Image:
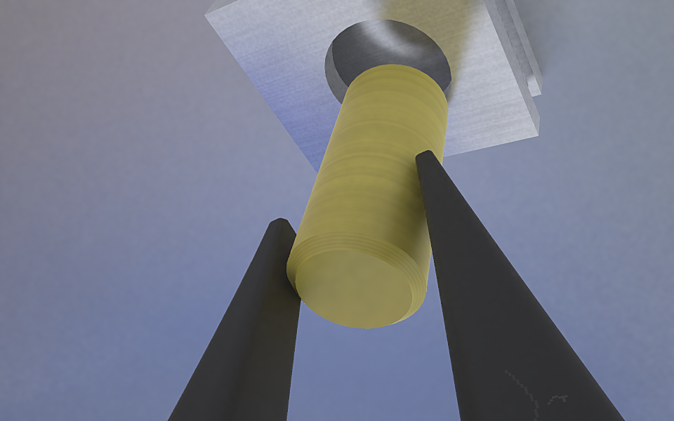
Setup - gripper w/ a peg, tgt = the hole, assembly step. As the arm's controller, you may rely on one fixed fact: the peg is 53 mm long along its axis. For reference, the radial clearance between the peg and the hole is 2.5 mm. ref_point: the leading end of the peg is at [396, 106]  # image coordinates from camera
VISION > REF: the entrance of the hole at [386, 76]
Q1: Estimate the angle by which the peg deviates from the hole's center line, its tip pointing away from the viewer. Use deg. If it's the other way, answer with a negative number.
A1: 6
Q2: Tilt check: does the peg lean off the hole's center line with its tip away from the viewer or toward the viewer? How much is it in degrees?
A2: Away, 6°
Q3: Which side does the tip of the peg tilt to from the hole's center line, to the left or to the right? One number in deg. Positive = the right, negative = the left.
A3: -2
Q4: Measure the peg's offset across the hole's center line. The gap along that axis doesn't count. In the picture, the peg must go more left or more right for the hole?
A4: More left
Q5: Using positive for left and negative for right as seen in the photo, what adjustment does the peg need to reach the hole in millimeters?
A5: +4.0 mm
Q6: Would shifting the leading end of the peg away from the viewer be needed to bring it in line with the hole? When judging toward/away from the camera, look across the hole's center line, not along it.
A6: No
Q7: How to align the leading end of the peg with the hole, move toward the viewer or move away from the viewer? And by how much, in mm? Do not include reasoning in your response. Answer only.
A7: Toward, 4.8 mm
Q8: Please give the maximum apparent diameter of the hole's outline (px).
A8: 129 px
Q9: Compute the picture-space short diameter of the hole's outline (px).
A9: 104 px
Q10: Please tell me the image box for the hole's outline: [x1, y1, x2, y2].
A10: [325, 19, 451, 126]
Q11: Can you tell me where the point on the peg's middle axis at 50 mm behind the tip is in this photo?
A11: [356, 275]
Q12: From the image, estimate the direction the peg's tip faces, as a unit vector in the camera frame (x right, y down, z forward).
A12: [0.20, -0.67, 0.72]
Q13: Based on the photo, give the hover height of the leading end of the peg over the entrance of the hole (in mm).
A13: 2.5 mm
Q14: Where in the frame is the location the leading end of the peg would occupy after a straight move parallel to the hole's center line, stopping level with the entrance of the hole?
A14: [398, 99]
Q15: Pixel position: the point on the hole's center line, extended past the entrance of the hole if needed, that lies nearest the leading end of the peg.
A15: [384, 83]
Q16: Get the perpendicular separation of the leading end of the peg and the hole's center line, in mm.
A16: 6.3 mm
